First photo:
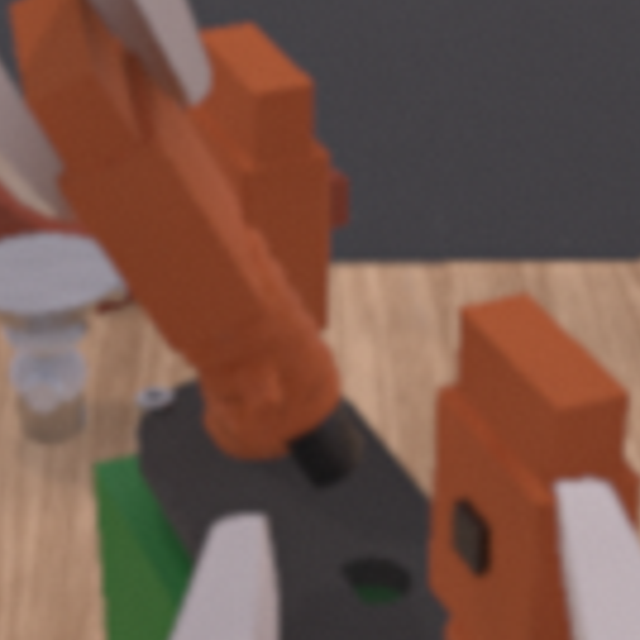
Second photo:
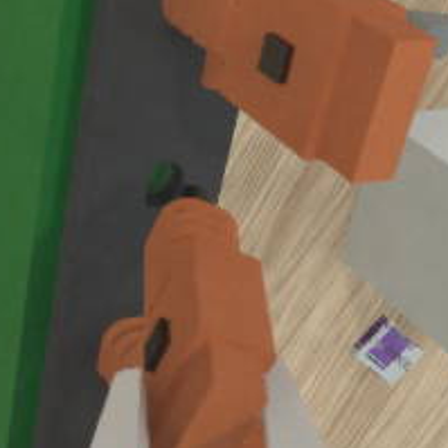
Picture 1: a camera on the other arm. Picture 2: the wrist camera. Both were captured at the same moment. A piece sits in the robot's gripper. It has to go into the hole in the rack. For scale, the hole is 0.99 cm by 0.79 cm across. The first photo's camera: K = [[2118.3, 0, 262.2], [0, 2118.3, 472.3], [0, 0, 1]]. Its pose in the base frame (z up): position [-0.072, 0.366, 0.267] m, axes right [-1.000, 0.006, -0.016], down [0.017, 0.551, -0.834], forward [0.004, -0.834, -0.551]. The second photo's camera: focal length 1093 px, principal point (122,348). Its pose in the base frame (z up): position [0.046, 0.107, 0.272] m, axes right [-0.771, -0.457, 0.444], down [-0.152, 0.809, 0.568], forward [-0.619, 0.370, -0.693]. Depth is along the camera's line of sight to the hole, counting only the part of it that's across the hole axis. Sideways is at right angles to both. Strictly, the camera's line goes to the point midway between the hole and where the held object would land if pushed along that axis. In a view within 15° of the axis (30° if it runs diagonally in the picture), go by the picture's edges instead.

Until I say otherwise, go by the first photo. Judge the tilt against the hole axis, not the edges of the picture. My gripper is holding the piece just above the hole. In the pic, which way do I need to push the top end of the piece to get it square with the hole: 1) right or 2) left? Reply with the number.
1
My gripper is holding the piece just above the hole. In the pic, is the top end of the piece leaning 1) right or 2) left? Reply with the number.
2
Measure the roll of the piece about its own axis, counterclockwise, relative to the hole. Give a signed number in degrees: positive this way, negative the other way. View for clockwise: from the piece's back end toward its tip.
-13
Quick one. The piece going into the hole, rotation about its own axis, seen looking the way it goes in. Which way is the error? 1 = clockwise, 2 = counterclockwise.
1
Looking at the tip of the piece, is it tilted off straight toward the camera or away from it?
Away
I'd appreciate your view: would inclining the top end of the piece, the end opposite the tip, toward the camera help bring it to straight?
No
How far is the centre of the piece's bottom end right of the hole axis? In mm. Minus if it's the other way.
-5.4
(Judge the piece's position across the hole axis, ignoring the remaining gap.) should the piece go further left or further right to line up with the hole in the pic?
further right
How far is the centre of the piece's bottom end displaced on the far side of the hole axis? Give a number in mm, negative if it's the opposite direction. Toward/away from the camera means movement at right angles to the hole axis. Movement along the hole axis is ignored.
2.2
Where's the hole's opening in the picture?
(372,580)
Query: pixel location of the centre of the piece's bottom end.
(329,460)
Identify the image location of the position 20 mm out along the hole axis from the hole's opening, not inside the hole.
(374,444)
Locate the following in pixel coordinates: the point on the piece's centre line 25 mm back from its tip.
(235,317)
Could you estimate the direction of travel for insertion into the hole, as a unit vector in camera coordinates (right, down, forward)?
[0.02, 0.83, 0.55]
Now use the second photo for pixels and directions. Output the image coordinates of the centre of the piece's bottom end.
(188,207)
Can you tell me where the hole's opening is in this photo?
(161,184)
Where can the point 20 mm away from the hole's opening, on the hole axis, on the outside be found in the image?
(213,236)
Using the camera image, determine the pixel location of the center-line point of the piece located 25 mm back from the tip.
(193,282)
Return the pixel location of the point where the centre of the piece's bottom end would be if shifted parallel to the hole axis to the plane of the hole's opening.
(146,166)
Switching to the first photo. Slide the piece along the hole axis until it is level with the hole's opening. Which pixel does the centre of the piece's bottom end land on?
(329,569)
